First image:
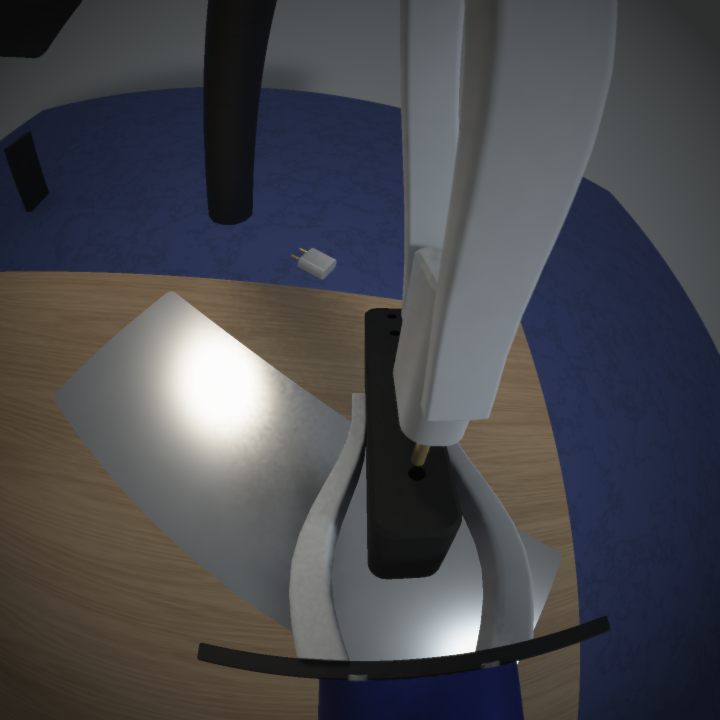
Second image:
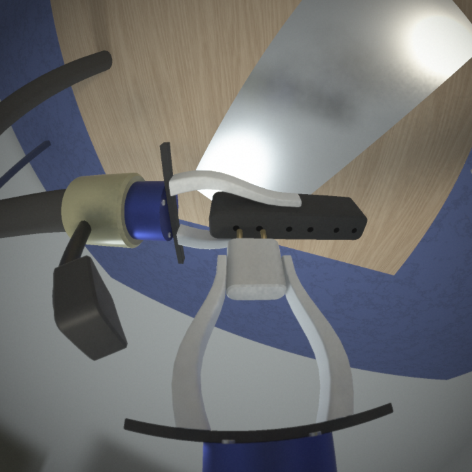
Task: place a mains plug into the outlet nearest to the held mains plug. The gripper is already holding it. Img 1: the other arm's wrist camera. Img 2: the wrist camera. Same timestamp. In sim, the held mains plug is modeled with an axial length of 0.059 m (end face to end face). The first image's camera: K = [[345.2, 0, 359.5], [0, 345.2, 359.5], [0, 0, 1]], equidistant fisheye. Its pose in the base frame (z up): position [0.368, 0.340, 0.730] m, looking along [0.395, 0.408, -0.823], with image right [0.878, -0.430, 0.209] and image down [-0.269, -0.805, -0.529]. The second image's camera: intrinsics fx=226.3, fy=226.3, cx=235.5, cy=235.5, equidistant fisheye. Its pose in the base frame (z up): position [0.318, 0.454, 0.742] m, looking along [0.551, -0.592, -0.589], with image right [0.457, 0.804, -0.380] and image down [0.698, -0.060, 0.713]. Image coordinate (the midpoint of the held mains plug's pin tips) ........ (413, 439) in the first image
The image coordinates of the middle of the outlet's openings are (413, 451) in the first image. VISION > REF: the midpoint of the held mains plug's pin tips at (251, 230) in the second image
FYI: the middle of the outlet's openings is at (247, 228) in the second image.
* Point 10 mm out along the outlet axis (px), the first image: (416, 430)
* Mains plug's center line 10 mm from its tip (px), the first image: (420, 418)
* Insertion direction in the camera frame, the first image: [0.00, 0.83, 0.56]
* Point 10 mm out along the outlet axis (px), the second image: (248, 236)
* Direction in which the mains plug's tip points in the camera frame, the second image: [-0.01, -0.69, 0.72]
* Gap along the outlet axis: 2.9 mm
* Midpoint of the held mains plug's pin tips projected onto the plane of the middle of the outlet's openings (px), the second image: (251, 228)
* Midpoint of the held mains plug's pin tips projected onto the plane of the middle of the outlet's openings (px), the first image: (413, 445)

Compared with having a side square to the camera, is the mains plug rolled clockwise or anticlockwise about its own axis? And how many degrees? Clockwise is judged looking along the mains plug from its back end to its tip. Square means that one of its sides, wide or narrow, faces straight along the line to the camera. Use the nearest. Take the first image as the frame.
19° anticlockwise

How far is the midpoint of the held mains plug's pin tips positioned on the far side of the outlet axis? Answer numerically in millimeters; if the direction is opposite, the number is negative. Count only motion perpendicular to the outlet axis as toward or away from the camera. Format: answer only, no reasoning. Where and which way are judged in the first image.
2.6

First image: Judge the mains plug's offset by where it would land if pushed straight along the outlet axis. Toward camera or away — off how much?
2.6 mm away from the camera.

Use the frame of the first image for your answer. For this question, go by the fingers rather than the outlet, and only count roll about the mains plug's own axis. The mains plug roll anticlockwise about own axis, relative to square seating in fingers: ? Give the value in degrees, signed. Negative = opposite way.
0

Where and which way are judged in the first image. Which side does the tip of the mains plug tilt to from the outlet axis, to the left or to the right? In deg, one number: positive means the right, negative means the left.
-6

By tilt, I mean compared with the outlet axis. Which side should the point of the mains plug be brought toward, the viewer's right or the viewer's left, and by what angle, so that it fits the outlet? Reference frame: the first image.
The viewer's right, 6°

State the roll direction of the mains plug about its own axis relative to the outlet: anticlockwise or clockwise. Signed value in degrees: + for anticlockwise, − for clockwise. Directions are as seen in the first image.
0
